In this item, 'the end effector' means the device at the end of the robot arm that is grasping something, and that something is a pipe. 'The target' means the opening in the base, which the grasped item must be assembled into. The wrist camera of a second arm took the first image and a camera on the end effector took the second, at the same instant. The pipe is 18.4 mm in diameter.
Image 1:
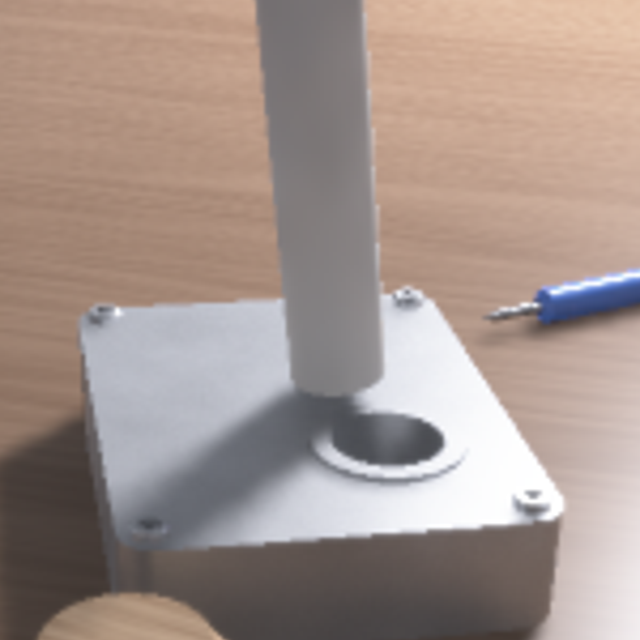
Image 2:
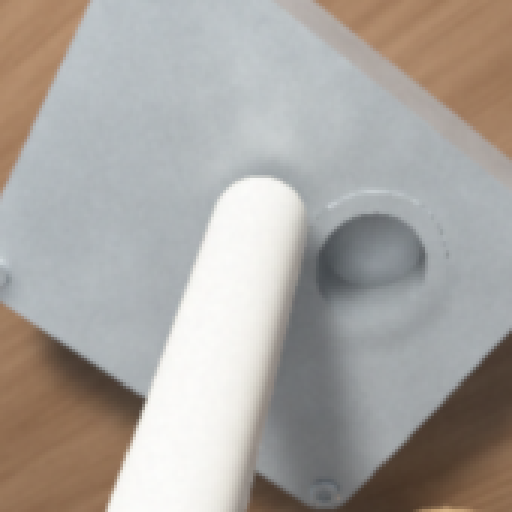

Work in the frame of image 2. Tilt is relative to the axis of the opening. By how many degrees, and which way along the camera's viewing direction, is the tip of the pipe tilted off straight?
7.5° toward the camera
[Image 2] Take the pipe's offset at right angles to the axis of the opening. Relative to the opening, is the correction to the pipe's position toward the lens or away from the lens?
Away from the lens
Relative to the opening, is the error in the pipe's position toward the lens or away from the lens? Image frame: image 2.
Toward the lens
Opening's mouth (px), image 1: (388, 438)
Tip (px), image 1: (337, 371)
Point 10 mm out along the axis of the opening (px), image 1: (390, 389)
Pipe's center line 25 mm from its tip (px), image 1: (329, 253)
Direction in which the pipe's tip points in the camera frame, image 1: [0.07, 0.81, 0.58]
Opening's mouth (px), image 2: (370, 269)
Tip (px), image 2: (260, 226)
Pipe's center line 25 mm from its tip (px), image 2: (240, 294)
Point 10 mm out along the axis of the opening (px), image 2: (368, 289)
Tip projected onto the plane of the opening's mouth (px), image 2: (262, 220)
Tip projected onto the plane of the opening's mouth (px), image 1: (337, 385)
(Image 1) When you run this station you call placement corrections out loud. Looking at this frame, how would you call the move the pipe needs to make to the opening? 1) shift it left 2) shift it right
2
